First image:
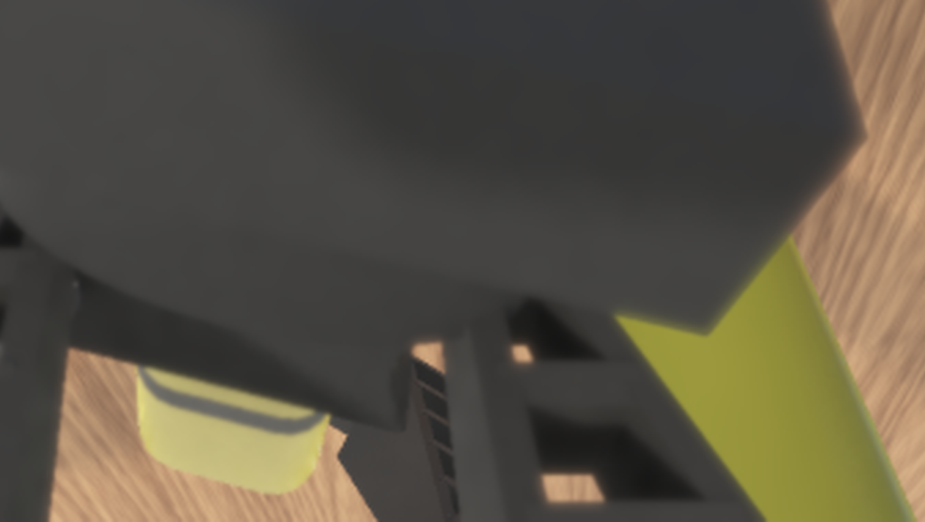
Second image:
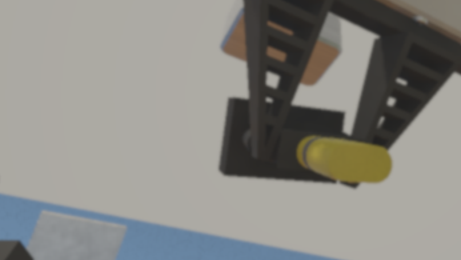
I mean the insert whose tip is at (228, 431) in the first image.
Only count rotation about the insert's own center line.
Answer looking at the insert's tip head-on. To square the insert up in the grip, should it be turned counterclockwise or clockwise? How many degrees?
Clockwise, 12°

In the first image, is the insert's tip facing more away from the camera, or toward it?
Away

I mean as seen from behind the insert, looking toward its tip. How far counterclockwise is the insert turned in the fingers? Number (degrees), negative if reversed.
-12

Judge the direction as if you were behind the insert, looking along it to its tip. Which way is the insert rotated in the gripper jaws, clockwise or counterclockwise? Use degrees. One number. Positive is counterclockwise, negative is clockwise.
-12

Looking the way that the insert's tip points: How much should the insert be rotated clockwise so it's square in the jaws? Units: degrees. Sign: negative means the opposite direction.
-12
